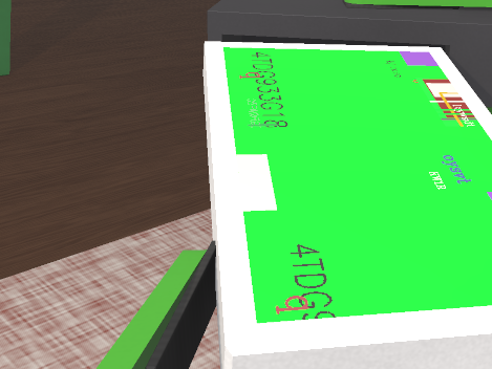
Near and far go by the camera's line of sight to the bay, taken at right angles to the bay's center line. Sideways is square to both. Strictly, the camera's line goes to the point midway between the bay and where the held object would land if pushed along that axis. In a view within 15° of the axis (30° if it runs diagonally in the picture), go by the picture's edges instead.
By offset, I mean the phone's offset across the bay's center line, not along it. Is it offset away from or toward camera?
Toward
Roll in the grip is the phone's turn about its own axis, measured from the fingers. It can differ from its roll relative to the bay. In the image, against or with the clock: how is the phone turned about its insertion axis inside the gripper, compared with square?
with the clock
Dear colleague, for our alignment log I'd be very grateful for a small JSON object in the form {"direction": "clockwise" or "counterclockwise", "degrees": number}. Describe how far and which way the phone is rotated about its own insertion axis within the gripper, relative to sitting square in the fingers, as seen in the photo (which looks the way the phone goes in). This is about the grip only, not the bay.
{"direction": "clockwise", "degrees": 8}
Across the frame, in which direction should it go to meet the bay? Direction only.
right
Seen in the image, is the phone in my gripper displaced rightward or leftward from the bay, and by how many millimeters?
Leftward, 2.5 mm
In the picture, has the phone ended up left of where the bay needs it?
Yes
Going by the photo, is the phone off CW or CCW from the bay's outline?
It's off 4° CW.
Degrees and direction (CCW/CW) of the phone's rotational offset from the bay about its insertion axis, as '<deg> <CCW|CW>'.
4 CW
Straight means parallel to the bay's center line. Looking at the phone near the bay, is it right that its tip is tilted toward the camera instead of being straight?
Yes
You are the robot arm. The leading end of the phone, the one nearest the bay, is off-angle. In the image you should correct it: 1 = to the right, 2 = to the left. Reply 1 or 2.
1
